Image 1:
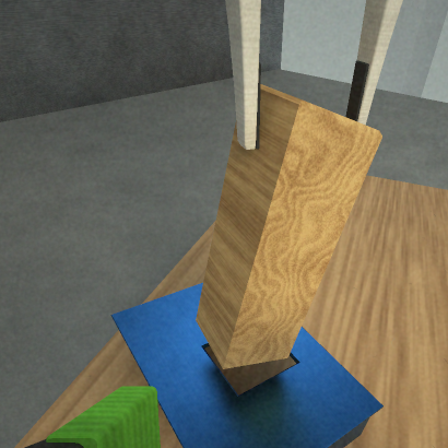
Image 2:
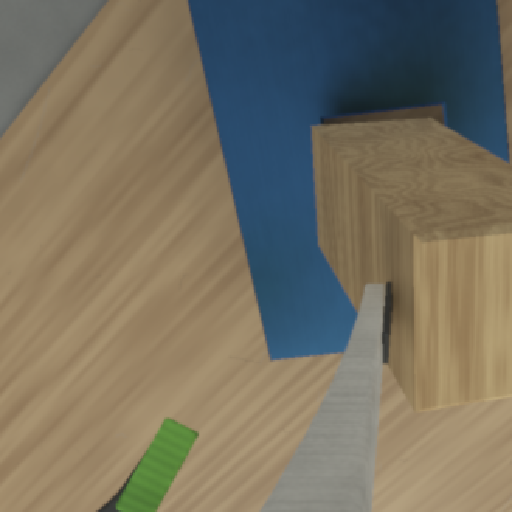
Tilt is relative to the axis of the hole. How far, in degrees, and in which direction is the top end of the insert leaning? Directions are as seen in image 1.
14.3° to the right
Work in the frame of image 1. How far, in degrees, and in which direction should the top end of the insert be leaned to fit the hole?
14.3° to the left
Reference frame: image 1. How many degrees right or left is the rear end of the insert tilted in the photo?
14.3° right.
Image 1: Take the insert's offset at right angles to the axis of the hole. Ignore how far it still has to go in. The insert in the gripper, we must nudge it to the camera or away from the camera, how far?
Away from the camera, 1.6 mm.
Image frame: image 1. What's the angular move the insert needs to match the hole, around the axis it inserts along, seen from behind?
7.1 degrees counterclockwise
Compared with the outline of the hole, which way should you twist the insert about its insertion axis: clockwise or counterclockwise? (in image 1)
Twist it counterclockwise.
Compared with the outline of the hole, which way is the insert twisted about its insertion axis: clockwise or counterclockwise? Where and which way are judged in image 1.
It's twisted clockwise.
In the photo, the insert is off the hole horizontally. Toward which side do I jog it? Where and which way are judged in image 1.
The right side
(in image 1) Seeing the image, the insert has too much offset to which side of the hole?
The left
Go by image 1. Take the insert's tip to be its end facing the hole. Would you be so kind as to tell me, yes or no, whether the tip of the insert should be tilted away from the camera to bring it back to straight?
Yes
